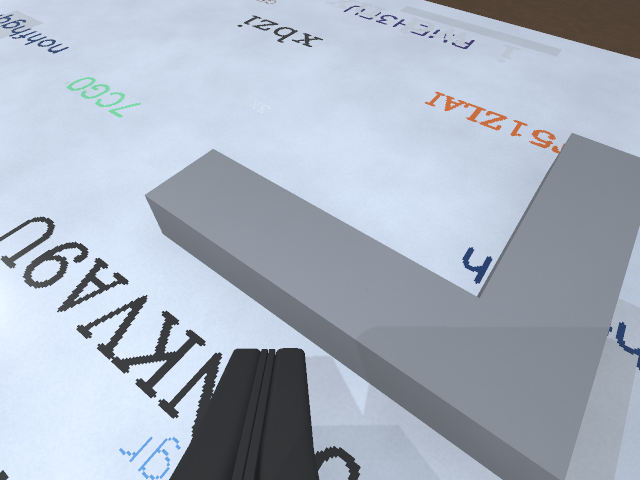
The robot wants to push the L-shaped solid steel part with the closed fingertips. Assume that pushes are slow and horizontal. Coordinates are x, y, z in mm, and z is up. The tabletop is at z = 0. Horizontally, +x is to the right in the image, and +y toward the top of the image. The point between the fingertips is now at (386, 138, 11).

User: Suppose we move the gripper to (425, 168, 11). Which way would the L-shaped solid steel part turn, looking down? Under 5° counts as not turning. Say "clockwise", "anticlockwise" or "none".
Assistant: none

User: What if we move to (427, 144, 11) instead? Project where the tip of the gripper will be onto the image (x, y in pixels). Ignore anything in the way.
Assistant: (434, 359)

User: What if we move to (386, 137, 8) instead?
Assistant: (270, 390)
